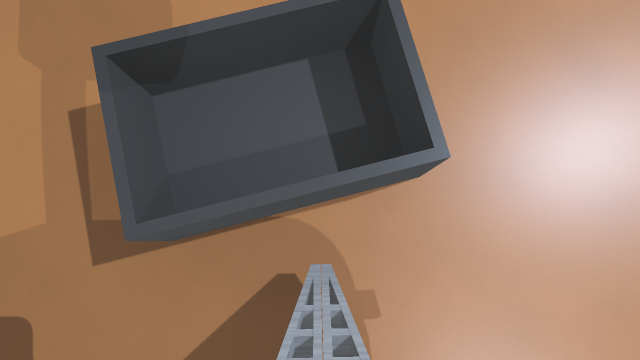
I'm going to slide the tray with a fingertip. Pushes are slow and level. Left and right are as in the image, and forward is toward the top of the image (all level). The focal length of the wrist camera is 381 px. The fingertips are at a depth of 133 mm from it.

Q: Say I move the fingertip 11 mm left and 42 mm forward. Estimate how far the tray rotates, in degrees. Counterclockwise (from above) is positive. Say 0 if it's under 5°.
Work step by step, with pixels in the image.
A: The push goes from (321, 282) to (290, 165).
In the image, it goes mostly up.
The center of mass is at (275, 123).
The push's line passes through the center of mass.
Pushing up, through the center of mass, slides it with almost no turn.
Answer: 0
